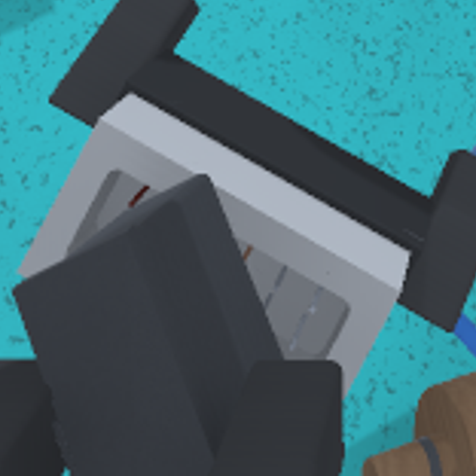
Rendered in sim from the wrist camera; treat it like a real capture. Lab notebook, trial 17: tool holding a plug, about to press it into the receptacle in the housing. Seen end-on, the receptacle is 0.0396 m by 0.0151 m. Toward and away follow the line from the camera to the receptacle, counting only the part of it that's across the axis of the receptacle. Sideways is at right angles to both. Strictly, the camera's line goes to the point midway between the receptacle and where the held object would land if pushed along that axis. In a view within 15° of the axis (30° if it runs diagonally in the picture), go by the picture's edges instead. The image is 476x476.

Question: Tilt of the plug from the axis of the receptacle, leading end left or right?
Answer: Right

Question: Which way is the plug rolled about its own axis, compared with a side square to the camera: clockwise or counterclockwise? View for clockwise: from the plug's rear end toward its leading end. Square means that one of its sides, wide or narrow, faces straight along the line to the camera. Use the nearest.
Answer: Clockwise

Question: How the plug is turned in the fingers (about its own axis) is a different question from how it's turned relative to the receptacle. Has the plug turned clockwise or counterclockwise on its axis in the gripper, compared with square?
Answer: Counterclockwise

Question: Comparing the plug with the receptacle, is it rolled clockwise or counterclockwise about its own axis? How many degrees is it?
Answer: 35 degrees clockwise

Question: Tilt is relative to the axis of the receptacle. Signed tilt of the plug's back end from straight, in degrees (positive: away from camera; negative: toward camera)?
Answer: -3°

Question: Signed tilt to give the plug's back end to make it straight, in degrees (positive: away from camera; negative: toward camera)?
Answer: +3°

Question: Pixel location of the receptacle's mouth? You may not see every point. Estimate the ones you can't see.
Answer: (206, 282)

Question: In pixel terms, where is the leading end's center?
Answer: (217, 331)

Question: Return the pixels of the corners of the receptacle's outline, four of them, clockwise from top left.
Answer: (112, 164), (354, 305), (303, 401), (61, 259)

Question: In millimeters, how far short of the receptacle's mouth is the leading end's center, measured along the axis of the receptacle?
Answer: 5.0 mm

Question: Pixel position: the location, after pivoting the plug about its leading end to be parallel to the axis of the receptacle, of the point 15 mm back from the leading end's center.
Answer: (170, 418)

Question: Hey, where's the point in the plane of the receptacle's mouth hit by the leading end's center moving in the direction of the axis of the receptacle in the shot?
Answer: (230, 307)
